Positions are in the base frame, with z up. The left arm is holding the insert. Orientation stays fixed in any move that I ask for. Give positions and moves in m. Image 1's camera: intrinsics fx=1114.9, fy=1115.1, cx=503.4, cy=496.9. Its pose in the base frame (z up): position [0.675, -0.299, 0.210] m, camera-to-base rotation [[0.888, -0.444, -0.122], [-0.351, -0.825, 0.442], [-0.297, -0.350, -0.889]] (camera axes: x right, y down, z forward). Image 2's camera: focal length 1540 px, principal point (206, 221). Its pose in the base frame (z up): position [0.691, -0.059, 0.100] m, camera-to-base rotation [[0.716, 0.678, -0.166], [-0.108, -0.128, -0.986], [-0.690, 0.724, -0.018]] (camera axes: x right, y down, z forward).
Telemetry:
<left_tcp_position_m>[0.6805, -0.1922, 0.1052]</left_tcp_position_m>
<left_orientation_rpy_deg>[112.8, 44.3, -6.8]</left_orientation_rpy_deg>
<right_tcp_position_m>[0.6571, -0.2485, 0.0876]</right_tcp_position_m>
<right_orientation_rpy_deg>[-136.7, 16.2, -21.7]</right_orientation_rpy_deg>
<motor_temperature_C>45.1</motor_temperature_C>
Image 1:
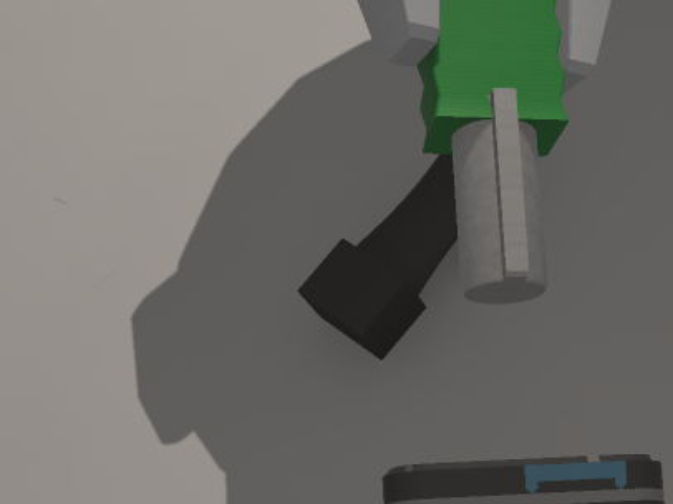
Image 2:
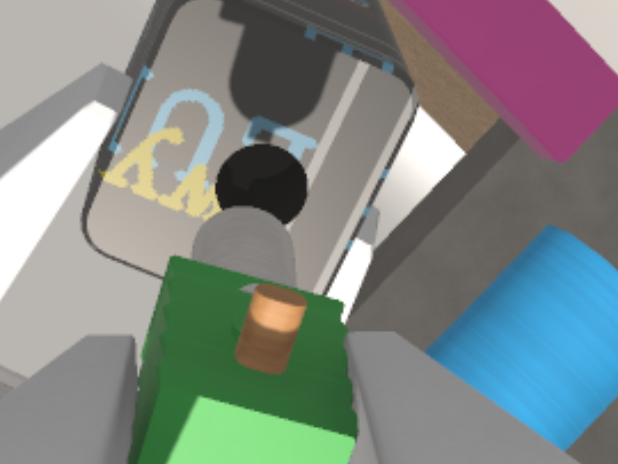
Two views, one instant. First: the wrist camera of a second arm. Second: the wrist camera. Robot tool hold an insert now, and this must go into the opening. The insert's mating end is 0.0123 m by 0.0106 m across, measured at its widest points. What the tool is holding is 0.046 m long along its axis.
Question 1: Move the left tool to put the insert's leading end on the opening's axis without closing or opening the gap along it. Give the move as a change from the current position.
[0.0020, -0.0005, -0.0012]
